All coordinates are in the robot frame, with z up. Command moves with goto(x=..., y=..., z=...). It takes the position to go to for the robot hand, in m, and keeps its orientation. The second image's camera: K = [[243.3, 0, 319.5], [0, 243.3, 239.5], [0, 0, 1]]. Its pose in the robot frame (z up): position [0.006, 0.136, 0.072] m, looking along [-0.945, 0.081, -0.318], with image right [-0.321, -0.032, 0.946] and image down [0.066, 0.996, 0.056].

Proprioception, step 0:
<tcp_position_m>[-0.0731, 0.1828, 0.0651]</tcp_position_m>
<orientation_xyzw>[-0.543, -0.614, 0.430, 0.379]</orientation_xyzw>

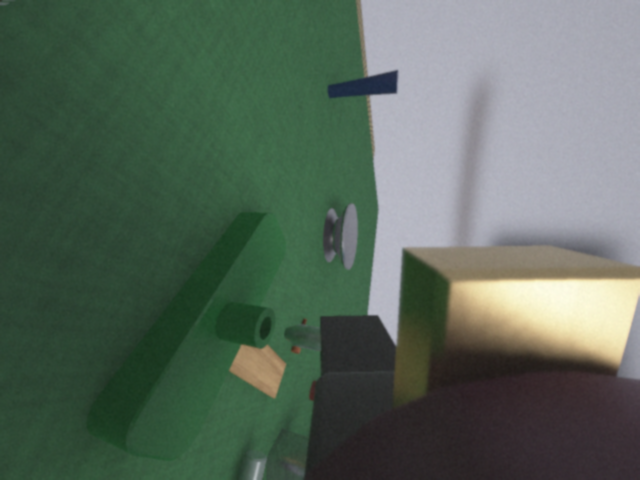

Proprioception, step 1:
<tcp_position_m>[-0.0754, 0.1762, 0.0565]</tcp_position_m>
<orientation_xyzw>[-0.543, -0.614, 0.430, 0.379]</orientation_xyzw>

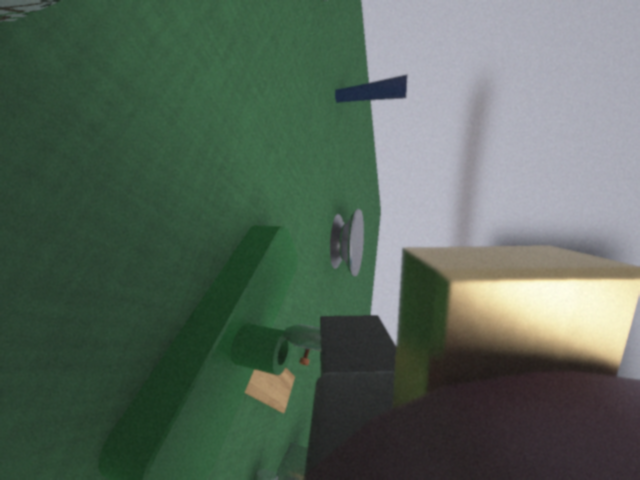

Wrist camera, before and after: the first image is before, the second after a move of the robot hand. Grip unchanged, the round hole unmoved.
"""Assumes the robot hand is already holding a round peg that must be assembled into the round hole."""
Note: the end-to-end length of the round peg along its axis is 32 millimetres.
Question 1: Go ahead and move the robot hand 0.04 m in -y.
goto(x=-0.0754, y=0.1362, z=0.0565)
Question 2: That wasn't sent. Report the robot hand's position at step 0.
[-0.0731, 0.1828, 0.0651]
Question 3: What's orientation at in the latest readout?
[-0.543, -0.614, 0.430, 0.379]
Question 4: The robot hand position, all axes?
[-0.0754, 0.1762, 0.0565]
